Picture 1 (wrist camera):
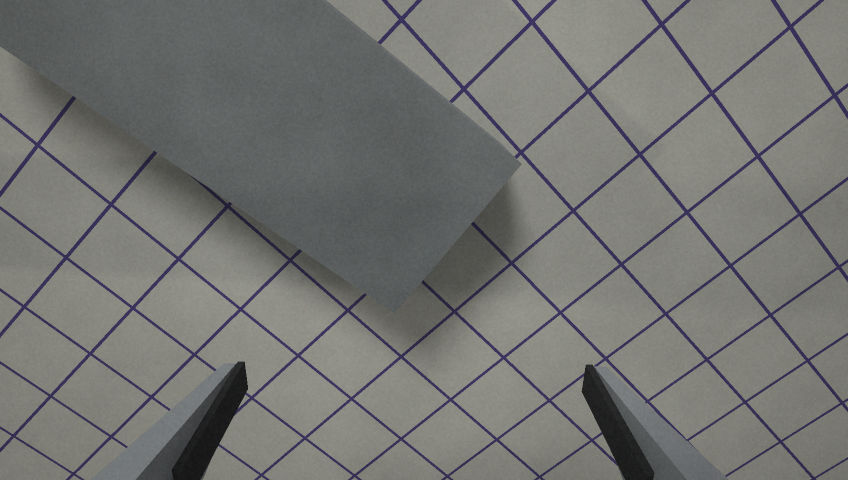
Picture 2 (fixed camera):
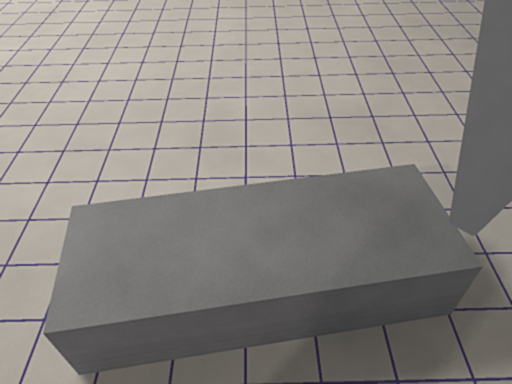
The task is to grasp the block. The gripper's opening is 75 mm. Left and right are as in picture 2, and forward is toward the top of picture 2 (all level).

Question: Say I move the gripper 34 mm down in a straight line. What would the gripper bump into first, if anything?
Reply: Nothing
